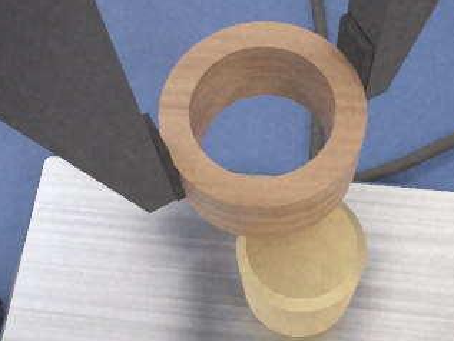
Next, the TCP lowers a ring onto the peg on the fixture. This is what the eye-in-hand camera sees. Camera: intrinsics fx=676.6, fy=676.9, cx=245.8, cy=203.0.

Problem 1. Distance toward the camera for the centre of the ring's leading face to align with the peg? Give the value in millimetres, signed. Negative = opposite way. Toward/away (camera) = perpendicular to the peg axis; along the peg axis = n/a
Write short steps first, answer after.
Leading end at (264, 152), peg at (301, 244)
Gap along the axis ≈ 0.1 mm
Pushed straight on, it lands at (264, 152)
Its miss has a component of 92.0 px away from the camera
Scale that way ≈ 5.58 px/mm
Offset = 92.0 / 5.58 = 16.5 mm
Answer: 16.5
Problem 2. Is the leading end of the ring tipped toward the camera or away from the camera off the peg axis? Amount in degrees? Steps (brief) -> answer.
Leading end at (264, 152)
10 mm back along its center line: (263, 125)
If it were straight, that would be at (263, 125)
The difference has a component of 0.0 px away from the camera
At about 5.69 px/mm, that's 0.0 / 5.69 = 0.0 mm
Its top leans asin(0.0 / 10) = 0° that way
Answer: 0°
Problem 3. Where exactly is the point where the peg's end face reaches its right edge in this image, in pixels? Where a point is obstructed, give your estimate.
(357, 244)
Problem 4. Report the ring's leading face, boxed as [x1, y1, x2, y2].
[173, 72, 356, 239]
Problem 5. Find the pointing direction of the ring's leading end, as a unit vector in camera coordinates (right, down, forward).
[0.05, 0.35, 0.94]
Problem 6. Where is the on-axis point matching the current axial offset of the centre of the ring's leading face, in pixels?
(301, 244)
